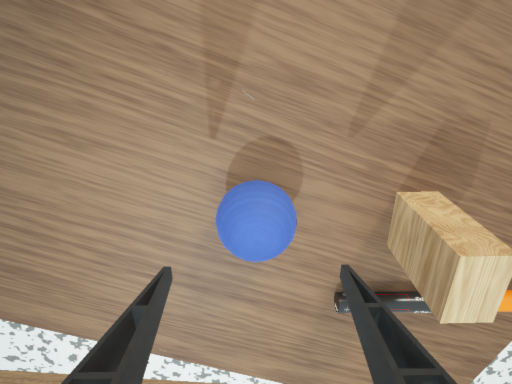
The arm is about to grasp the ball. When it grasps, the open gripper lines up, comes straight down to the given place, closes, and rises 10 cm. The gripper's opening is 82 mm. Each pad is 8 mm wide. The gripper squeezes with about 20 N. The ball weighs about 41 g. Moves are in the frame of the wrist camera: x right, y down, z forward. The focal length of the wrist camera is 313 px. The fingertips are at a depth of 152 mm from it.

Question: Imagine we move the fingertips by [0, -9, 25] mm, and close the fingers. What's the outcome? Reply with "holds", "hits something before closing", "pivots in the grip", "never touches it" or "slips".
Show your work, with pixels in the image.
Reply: Open fingertips: [183, 245] and [328, 243]
Their height above the table: 49 mm
Way in: clear.
The fingers overlap it by 2 mm from their tips.
They meet a corner or a slope.
That's too steep for friction to hold.
Answer: slips

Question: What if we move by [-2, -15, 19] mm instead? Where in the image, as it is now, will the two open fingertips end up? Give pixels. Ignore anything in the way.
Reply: [176, 236] and [326, 234]

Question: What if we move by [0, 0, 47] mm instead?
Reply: [191, 253] and [320, 252]
